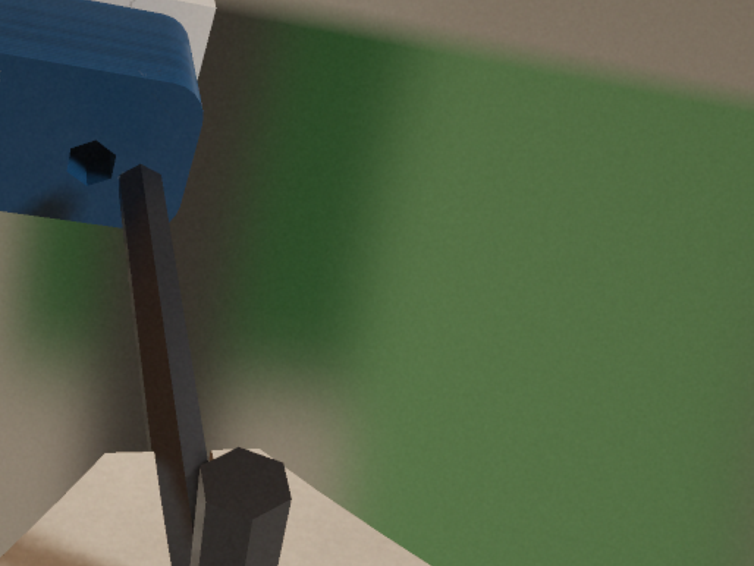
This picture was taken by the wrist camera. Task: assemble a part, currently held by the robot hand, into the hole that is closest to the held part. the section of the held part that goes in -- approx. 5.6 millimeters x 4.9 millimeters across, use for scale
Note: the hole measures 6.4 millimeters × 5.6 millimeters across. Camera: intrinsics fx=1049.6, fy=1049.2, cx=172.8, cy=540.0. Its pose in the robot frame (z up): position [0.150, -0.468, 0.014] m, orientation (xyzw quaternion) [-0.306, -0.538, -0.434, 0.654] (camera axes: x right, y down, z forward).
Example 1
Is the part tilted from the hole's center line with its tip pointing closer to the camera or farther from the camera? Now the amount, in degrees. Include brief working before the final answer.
Tip at (139,184)
50 mm back along its center line: (184,504)
If it were straight, that would be at (179,519)
The difference has a component of 14.2 px closer to the camera
At about 7.1 px/mm, that's 14.2 / 7.1 = 2.0 mm
Its back end leans asin(2.0 / 50) = 2° that way, so its tip points farther from the camera
Answer: 2 degrees farther

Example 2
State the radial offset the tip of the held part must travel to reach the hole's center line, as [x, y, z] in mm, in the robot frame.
[0.6, 2.8, -4.9]

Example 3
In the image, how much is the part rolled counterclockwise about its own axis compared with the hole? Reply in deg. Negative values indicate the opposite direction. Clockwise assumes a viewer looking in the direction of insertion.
+10

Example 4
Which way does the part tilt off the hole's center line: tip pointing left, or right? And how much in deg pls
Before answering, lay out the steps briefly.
Tip at (139,184)
50 mm back along its center line: (184,504)
If it were straight, that would be at (179,519)
The difference has a component of 5.5 px right
At about 11.43 px/mm, that's 5.5 / 11.43 = 0.5 mm
Its back end leans asin(0.5 / 50) = 1° that way, so its tip points left
Answer: 1 degree left

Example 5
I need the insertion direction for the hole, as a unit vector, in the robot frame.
[-0.98, 0.20, 0.00]

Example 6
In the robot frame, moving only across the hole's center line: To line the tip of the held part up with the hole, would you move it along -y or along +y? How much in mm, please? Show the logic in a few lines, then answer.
Move right ≈ -5.5 mm, along [-0.05, -0.26, 0.96]
Move farther from the camera ≈ 1.4 mm, along [0.19, 0.95, 0.26]
y: -5.5 × -0.26 + 1.4 × 0.95 = 2.8 mm
Answer: 2.8 mm +y

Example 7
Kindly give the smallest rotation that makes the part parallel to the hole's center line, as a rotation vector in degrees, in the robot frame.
[0, 0, 2]

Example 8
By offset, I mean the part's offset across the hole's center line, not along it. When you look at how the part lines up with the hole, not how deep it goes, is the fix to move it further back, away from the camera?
Yes

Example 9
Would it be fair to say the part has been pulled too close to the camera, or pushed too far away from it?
pulled

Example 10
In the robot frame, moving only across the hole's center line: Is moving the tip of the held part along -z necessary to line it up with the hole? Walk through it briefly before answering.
Move right ≈ -5.5 mm, along [-0.05, -0.26, 0.96]
Move farther from the camera ≈ 1.4 mm, along [0.19, 0.95, 0.26]
z: -5.5 × 0.96 + 1.4 × 0.26 = -4.9 mm
Answer: yes

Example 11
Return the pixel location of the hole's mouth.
(91,163)

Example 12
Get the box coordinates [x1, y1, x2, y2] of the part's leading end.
[118, 163, 160, 204]

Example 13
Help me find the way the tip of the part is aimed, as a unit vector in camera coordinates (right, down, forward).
[-0.10, -0.77, 0.63]

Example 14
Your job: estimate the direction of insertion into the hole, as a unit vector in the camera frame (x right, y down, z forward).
[-0.09, -0.80, 0.60]

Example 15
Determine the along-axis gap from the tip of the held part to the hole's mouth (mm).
7.2

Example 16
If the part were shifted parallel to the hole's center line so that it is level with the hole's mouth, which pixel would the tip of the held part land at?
(135,149)
